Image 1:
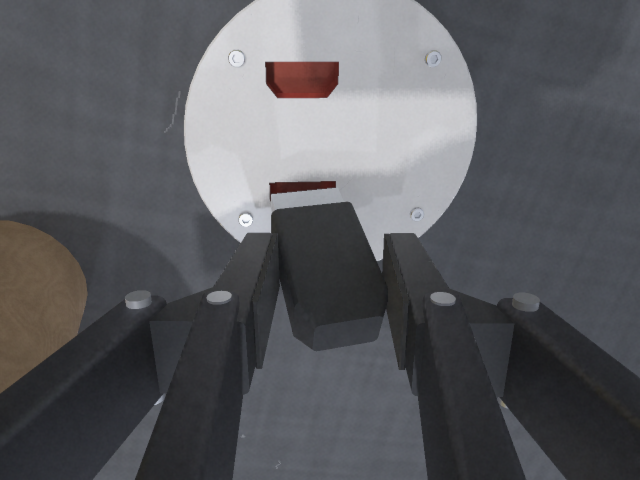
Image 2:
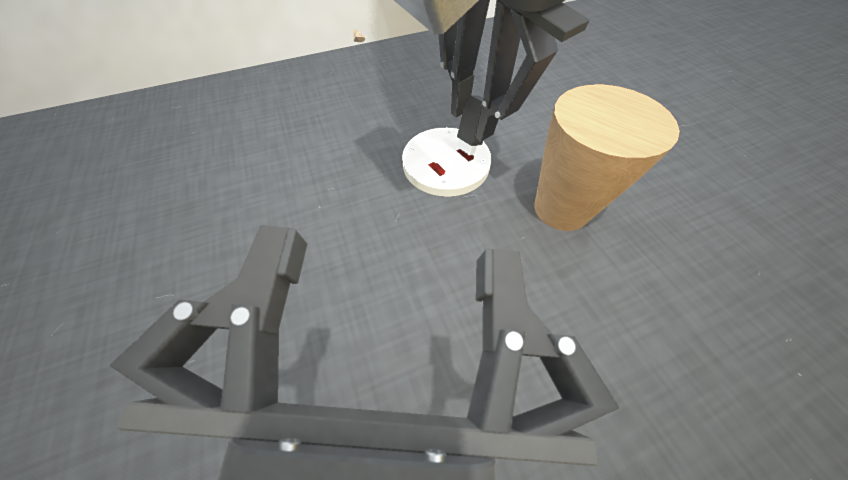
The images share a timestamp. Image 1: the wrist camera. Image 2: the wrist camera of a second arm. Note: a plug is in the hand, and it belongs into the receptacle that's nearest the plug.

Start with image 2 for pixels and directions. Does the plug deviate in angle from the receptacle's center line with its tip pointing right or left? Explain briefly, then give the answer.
Tip at (466, 150)
30 mm back along its center line: (475, 119)
If it were straight, that would be at (470, 124)
The difference has a component of 4.6 px right
At about 1.08 px/mm, that's 4.6 / 1.08 = 4.3 mm
Its rear end leans asin(4.3 / 30) = 8° that way, so its tip points left
=> left

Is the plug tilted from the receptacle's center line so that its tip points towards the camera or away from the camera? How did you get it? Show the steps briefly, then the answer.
Tip at (466, 150)
30 mm back along its center line: (475, 119)
If it were straight, that would be at (470, 124)
The difference has a component of 6.8 px away from the camera
At about 0.68 px/mm, that's 6.8 / 0.68 = 10.0 mm
Its rear end leans asin(10.0 / 30) = 19° that way, so its tip points towards the camera
=> towards

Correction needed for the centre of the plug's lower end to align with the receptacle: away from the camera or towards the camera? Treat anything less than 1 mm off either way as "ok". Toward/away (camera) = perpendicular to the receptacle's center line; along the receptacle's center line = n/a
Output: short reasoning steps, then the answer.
Image 2: tip at (466, 150), receptacle at (466, 154)
Image 1: tip at (304, 202), receptacle at (302, 196)
Let g be the gap along the axis, d the offset away from image 2's camera, and s the offset to the right in image 2
s ≈ 0.0 mm
In image 2 it looks 3.9 mm out along the axis: 0.75 g + 0.66 d = 3.9
In image 1 it looks 0.0 mm across the axis (right is positive): 0.58 d - 0.81 s = 0.0
Solving: g = 5.2 mm, d = 0.0 mm
=> ok

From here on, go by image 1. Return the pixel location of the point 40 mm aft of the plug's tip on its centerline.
(337, 304)

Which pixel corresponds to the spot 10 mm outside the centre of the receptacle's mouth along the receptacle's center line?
(305, 208)

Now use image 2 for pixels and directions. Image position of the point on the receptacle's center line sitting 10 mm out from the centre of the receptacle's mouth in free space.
(467, 146)

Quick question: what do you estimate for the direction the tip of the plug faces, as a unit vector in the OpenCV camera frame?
[-0.18, 0.77, 0.61]

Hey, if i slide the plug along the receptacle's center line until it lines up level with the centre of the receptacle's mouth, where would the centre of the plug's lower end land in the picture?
(466, 154)

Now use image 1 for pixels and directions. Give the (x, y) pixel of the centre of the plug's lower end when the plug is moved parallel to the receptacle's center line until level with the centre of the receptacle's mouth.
(302, 196)

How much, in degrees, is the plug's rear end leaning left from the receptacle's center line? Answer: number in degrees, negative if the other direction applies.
-5

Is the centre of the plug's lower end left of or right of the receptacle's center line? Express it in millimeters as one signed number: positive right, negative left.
0.0

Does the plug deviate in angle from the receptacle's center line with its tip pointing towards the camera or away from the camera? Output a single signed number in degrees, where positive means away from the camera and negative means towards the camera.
-21
